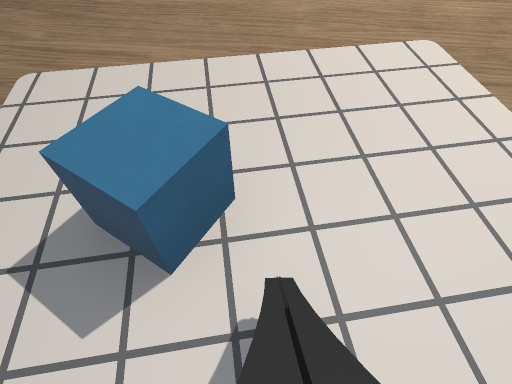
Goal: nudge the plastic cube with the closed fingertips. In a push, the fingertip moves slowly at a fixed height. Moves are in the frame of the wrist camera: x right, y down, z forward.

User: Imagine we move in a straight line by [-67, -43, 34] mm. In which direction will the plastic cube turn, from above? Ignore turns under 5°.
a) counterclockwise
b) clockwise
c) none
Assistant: b
